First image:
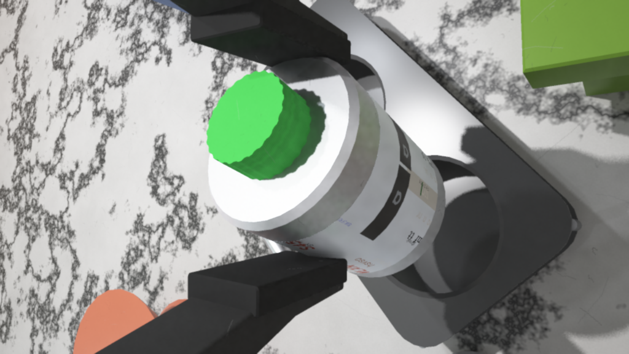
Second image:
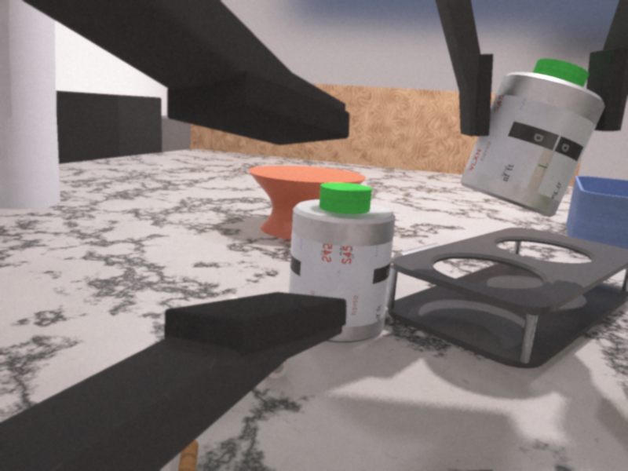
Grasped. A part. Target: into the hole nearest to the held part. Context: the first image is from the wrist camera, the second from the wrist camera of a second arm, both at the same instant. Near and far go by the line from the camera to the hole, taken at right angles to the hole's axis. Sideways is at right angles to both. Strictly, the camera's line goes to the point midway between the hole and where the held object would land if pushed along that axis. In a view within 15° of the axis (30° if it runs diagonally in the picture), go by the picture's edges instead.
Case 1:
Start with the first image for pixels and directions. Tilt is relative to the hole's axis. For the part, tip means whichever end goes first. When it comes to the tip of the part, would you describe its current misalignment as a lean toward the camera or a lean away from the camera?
Toward

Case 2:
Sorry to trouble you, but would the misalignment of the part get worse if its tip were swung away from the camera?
No

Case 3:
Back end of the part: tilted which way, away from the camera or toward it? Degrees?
Away from the camera, 3°

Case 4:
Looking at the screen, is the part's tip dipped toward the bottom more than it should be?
Yes

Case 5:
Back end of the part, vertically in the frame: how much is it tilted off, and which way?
16°, up

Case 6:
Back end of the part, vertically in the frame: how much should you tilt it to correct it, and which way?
16°, down

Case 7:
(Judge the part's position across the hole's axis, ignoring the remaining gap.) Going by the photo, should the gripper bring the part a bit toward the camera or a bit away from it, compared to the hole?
A bit toward the camera, 6 mm.

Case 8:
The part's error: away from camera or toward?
Away from the camera.

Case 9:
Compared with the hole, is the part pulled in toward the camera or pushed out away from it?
Pushed out

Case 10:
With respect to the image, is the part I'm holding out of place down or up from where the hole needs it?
up

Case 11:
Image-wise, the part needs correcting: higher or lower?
Lower

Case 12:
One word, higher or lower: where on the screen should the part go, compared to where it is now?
lower
